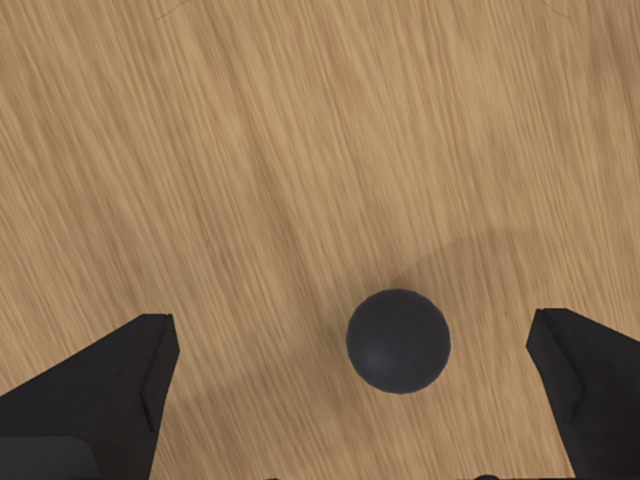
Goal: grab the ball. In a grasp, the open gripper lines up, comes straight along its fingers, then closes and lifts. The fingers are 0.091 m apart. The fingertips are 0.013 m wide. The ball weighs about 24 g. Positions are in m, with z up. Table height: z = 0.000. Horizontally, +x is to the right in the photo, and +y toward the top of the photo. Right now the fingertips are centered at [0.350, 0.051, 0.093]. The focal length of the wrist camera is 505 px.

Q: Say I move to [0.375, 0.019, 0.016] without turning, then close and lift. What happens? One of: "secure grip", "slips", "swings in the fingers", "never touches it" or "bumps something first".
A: secure grip

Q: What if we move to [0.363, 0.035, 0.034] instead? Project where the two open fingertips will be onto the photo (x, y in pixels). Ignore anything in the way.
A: [255, 311] and [494, 307]

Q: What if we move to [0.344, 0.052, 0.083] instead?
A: [165, 315] and [494, 310]
